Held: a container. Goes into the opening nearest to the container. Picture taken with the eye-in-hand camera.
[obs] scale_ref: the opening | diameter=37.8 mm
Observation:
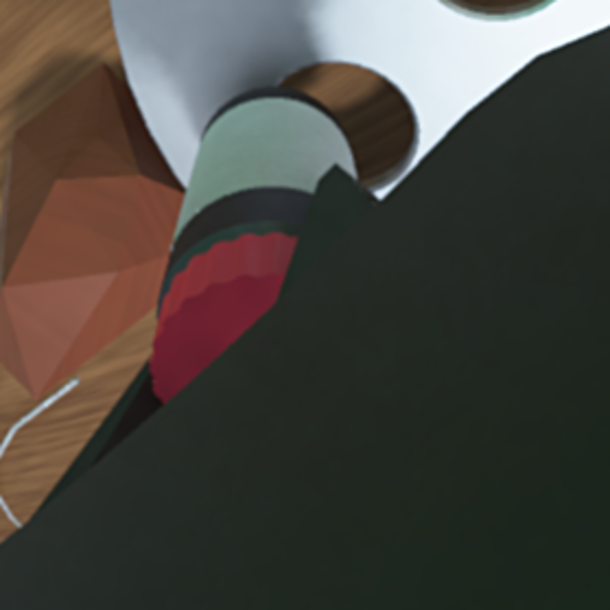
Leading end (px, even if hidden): (274,156)
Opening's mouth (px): (338,132)
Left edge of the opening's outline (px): (263,112)
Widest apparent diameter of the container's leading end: 133 px
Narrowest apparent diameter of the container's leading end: 123 px
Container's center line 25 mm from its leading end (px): (273,198)
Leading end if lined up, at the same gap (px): (335,144)
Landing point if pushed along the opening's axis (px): (277,144)
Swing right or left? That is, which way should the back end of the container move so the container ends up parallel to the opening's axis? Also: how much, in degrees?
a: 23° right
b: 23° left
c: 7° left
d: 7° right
c
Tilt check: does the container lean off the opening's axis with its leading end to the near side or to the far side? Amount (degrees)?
16° to the far side
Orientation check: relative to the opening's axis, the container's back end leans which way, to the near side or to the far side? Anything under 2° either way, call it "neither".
Near side
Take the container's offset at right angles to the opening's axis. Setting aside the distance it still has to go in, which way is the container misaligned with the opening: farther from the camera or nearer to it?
Farther
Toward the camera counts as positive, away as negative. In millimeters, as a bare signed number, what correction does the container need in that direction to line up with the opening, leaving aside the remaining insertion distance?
8.2
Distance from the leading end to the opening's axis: 15.9 mm
